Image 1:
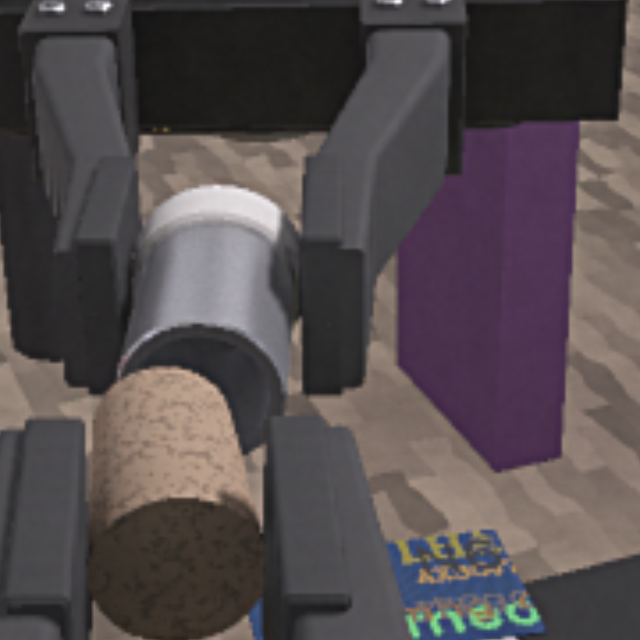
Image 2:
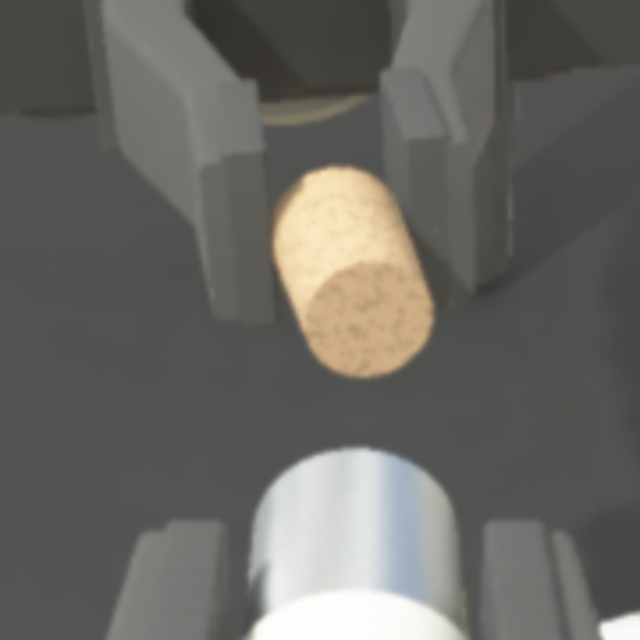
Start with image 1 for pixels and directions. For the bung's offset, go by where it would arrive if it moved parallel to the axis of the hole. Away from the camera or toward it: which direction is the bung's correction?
Away from the camera.

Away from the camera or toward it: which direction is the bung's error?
Toward the camera.

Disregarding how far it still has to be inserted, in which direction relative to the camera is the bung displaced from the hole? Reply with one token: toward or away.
toward

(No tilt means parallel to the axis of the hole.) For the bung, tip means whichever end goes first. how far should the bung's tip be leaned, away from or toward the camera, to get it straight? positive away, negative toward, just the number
-2.0°

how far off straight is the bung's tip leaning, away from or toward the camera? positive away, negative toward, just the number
+2.0°

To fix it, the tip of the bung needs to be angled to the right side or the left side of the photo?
It needs to be angled to the right side.

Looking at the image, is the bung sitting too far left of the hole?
Yes

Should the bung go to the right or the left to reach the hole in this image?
The right

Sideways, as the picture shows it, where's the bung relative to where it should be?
Too far left
